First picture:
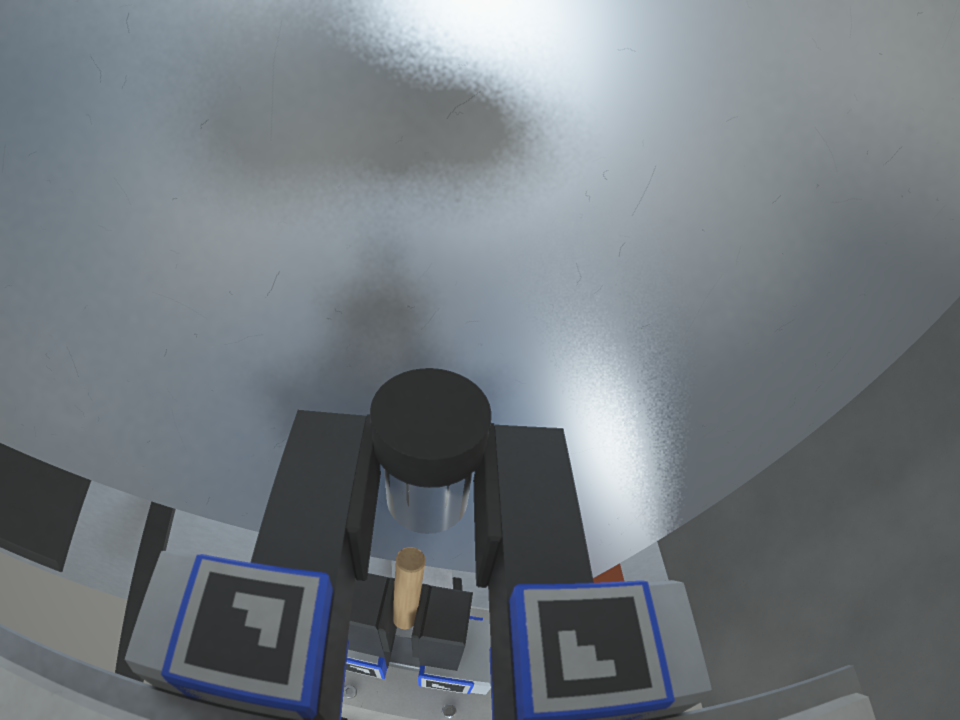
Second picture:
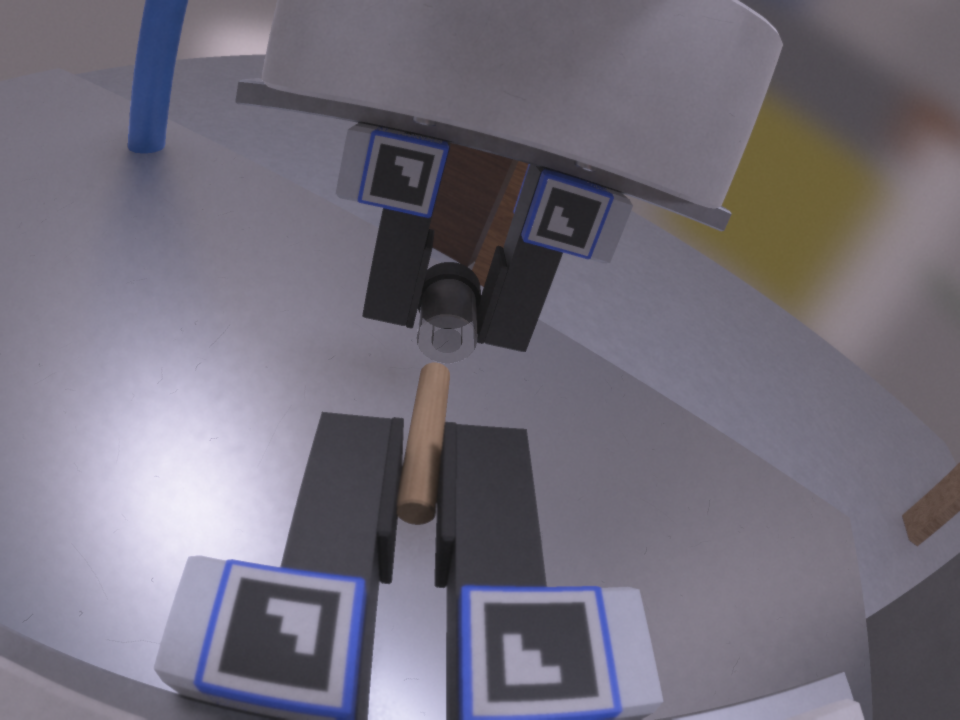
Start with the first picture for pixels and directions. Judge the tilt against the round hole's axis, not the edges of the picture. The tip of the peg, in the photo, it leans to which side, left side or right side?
right

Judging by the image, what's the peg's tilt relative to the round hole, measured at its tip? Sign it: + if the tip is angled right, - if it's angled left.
3.6°

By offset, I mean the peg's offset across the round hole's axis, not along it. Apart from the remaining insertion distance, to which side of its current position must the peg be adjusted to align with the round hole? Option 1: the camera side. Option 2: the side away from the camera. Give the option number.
2

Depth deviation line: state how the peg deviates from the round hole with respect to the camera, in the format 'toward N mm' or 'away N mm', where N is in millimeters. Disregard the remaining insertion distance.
toward 4.0 mm

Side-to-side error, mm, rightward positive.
-3.2 mm

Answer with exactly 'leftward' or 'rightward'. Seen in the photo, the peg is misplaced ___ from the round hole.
leftward

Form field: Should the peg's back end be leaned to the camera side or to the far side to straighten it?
The back end should be leaned 3.3° to the far side.

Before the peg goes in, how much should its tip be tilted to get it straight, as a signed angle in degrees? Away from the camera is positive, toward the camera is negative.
-3.3°
